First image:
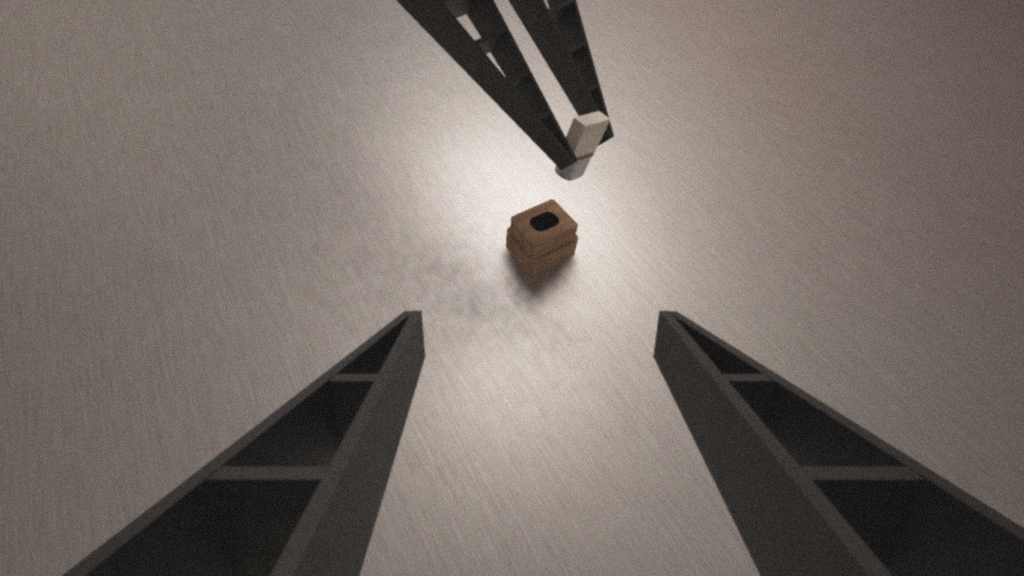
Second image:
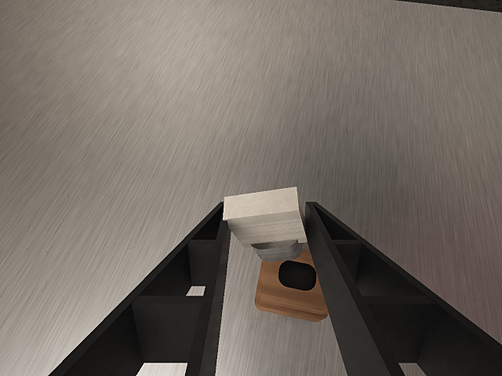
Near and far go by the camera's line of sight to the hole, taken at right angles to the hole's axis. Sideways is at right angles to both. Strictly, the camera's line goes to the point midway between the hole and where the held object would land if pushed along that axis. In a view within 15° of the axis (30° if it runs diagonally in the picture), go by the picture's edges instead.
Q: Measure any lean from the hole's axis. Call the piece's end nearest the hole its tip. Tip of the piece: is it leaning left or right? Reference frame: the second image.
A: Right.
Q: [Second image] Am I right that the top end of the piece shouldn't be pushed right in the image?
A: No
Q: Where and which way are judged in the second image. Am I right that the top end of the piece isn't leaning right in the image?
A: Yes
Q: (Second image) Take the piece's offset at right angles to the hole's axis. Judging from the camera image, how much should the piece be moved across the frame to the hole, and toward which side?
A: 10.9 mm toward the right
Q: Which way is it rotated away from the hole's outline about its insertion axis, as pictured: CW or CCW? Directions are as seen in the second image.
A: CCW
